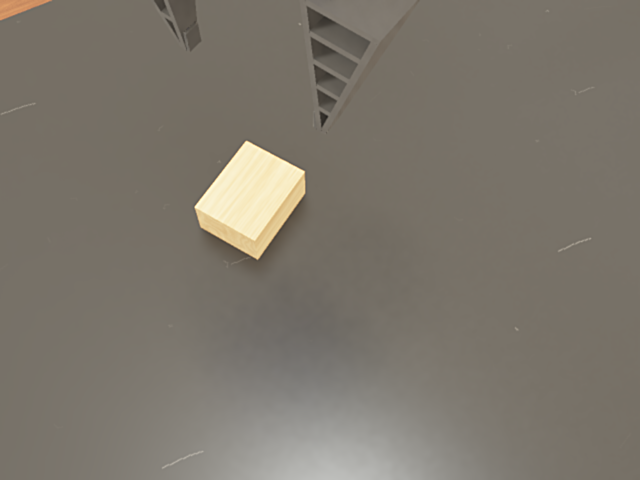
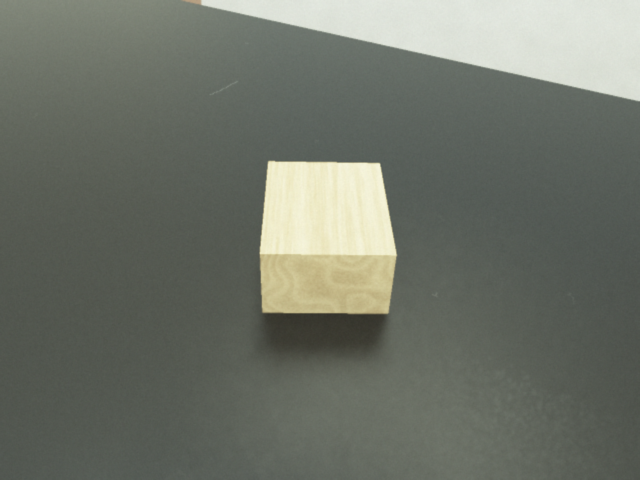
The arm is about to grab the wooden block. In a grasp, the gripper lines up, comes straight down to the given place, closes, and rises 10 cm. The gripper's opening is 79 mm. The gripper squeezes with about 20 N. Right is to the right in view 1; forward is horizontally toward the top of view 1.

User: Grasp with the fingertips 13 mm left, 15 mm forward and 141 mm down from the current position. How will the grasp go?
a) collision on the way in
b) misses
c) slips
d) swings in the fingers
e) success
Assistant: e
